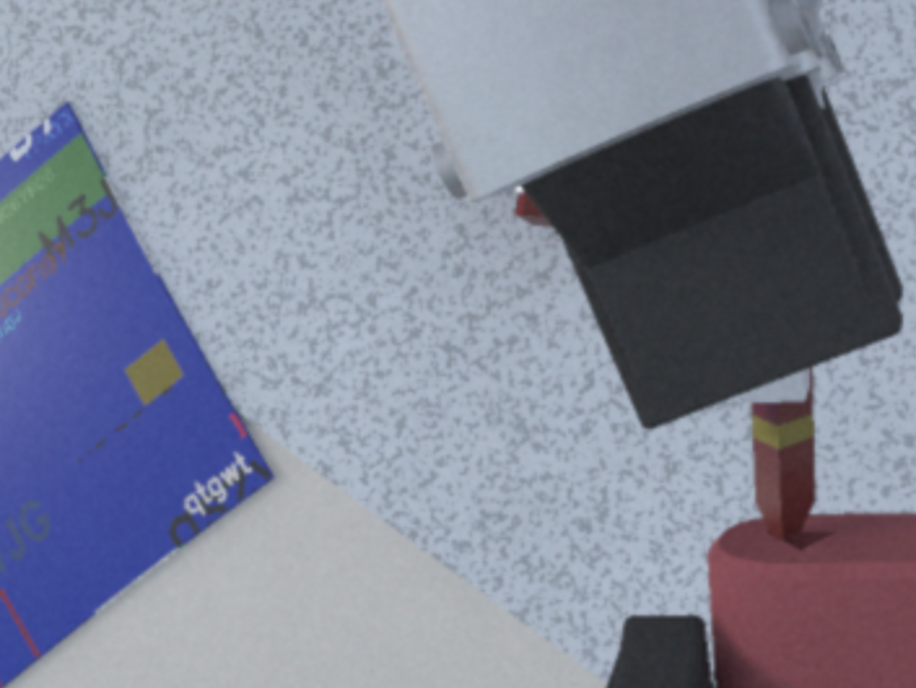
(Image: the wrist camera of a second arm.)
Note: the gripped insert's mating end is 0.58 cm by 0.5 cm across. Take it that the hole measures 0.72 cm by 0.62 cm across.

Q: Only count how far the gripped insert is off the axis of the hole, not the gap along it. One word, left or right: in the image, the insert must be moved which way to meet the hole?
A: right
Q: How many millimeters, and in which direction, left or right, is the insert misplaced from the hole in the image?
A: 1.7 mm, left
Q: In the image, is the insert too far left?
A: Yes
